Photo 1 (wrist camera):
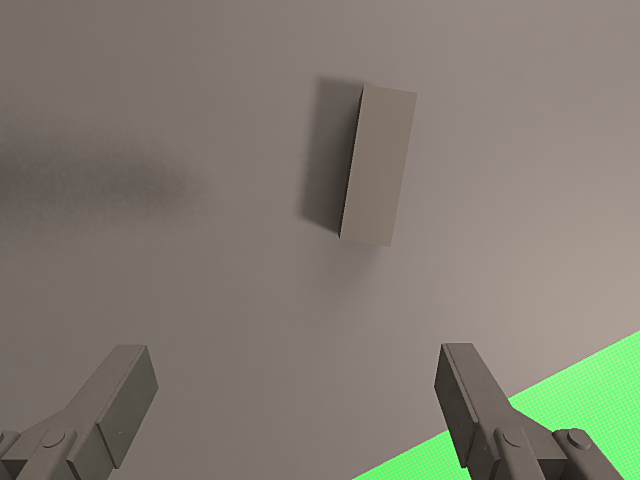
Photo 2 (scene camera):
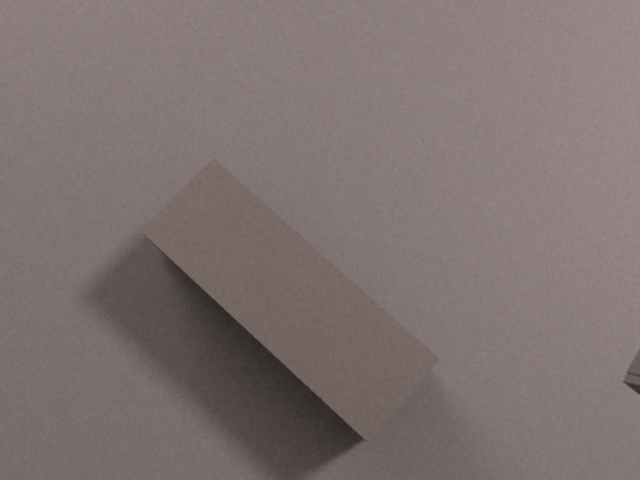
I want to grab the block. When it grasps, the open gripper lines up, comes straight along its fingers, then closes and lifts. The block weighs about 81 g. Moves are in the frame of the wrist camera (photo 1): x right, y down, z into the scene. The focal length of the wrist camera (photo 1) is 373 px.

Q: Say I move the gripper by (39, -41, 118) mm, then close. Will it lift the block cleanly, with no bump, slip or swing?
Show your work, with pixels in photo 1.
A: Open fingertips: (294, 241) and (440, 240)
Their height above the table: 20 mm
Way in: clear.
The fingers overlap it by 10 mm from their tips.
Width at the pads: 32 mm
Once gripped, the pads press on it head-on.
Weight: about 81 g
Center of mass: (374, 169)
The pads can hold that.
Answer: Yes.

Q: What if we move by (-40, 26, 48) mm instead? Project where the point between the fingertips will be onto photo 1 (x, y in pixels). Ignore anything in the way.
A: (215, 386)

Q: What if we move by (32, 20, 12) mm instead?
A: (384, 409)
